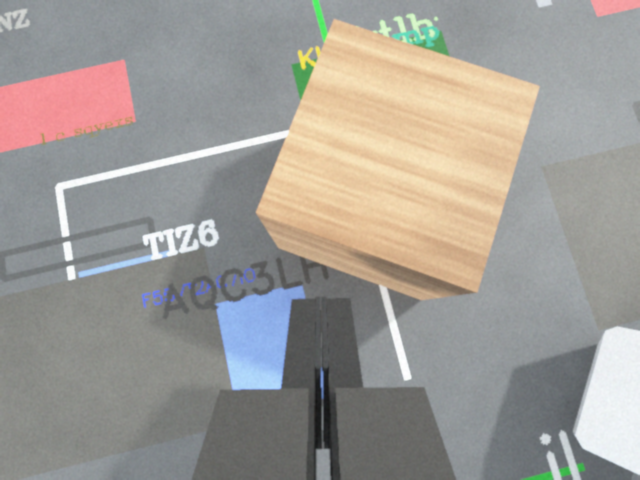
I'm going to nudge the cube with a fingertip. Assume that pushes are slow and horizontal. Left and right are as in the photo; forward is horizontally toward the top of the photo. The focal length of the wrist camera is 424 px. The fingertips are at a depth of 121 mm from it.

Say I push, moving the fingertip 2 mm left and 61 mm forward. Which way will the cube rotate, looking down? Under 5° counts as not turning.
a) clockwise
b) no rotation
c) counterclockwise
a

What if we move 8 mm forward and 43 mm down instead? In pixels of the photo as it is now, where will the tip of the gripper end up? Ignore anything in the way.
[321, 305]
